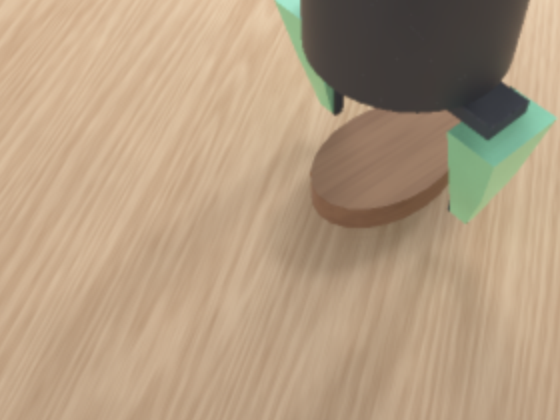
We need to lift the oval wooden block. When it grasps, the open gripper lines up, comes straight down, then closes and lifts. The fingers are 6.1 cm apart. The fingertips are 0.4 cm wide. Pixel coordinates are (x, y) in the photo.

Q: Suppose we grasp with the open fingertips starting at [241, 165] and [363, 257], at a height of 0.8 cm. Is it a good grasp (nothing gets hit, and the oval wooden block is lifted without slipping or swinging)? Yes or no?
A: No
